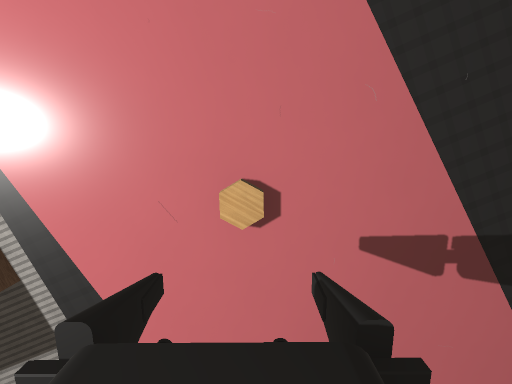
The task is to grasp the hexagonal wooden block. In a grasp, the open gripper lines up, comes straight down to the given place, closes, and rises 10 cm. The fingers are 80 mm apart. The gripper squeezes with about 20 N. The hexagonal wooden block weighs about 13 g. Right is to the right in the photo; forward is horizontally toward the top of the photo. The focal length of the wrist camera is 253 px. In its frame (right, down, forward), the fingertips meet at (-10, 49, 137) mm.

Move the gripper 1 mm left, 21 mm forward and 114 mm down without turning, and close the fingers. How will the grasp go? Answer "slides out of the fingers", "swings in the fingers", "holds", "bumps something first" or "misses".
holds

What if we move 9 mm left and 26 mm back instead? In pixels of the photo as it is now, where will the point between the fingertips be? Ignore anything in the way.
(222, 324)

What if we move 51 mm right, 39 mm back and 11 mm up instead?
(335, 362)

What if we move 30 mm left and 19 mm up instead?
(169, 304)

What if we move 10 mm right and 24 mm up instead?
(256, 310)
